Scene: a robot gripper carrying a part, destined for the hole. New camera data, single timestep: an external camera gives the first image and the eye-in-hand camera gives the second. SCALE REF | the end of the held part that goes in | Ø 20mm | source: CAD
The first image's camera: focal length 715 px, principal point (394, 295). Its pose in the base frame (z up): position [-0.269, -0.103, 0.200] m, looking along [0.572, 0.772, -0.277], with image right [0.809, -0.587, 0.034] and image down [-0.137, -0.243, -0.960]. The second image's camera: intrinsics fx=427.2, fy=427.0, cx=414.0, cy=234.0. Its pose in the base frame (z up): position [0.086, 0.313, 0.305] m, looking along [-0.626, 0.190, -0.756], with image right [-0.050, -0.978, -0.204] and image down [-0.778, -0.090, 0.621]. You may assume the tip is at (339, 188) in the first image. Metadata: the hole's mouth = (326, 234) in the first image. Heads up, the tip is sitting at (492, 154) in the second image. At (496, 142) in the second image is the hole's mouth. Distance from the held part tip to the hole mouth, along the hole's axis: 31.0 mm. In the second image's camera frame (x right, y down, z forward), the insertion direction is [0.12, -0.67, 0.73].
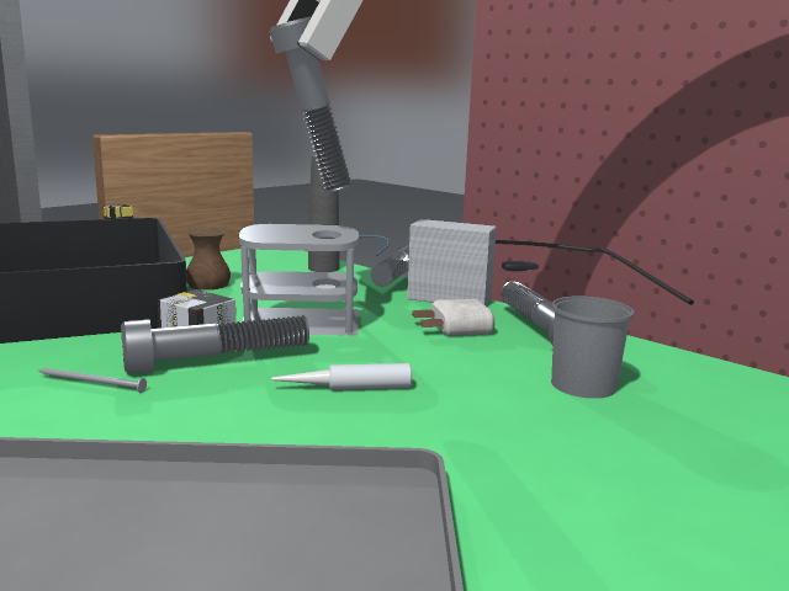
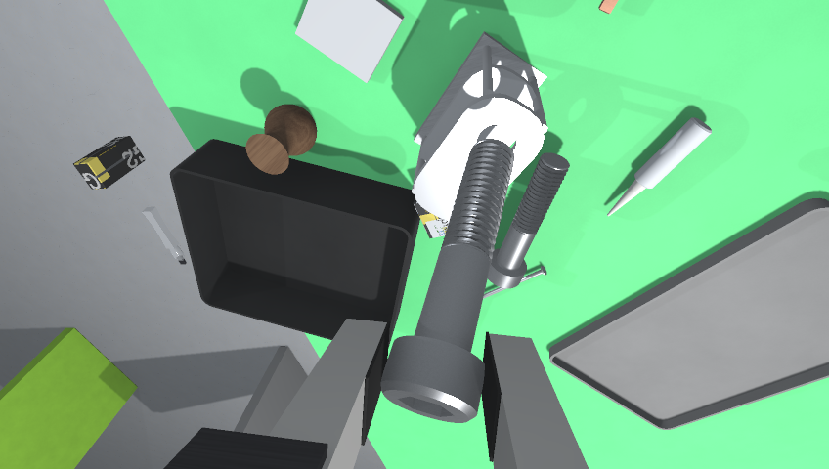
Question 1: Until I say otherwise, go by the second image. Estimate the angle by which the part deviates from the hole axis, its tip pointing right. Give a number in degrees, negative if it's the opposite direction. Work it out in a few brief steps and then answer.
Tip at (492, 154)
50 mm back along its center line: (468, 245)
If it were straight, that would be at (495, 229)
The difference has a component of 28.4 px left
At about 2.74 px/mm, that's 28.4 / 2.74 = 10.4 mm
Its rear end leans asin(10.4 / 50) = 12° that way, so its tip points right
Answer: 12

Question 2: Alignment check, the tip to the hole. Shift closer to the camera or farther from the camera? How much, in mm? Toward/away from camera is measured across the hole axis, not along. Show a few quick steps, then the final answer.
The second image: tip at (492, 154), hole at (496, 142)
The first image: tip at (339, 188), hole at (326, 234)
Let g be the gap along the axis, d the offset away from the second image's camera, and s the offset to the right in the second image
s ≈ -2.2 mm
In the second image it looks 5.1 mm out along the axis: 0.5 g + 0.86 d + 0.01 s = 5.1
In the first image it looks 32.2 mm out along the axis: 0.95 g - 0.18 d - 0.24 s = 32.2
Solving: g = 31.0 mm, d = -12.1 mm
Answer: Farther, 12.1 mm

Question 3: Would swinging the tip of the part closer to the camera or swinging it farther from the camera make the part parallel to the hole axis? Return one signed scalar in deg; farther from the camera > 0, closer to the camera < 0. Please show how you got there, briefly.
If it were straight, the part would be seen about 32° from end-on
It's seen about 44° from end-on
Its rear end leans 44 - 32 = 12° farther from the camera, so its tip points closer to the camera
Answer: 12
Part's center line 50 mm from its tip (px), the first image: (318, 116)
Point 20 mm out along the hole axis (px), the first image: (326, 206)
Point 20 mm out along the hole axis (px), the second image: (497, 163)
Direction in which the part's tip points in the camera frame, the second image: [0.28, -0.79, 0.54]
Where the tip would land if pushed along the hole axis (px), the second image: (491, 121)
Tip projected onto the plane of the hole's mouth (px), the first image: (338, 231)

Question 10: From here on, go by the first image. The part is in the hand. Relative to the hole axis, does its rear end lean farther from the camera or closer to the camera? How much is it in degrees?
Farther, 3°

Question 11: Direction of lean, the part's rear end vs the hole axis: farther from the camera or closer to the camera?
Farther

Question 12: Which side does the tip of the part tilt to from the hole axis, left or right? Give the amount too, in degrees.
Right, 16°
